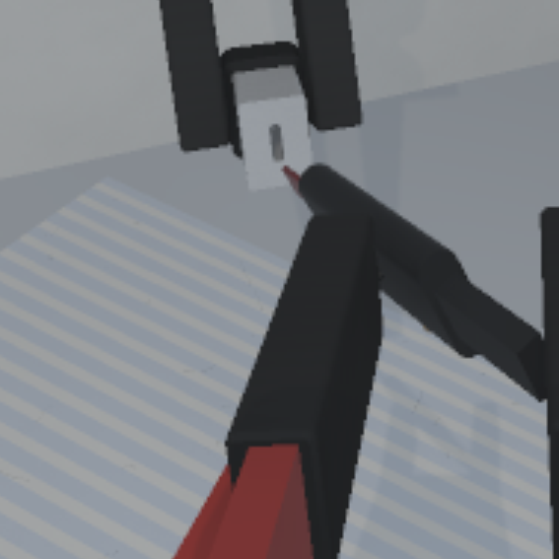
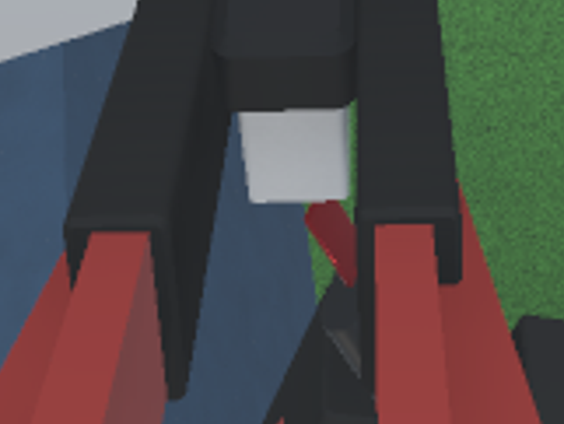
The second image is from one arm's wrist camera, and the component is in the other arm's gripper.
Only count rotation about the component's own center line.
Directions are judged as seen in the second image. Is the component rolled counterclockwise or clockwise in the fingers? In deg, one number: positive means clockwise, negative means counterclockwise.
+22
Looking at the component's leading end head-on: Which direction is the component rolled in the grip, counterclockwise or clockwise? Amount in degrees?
clockwise, 22°
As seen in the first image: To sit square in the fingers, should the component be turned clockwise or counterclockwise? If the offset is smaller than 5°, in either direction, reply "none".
clockwise
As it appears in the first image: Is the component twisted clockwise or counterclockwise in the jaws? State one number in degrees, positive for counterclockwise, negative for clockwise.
+22
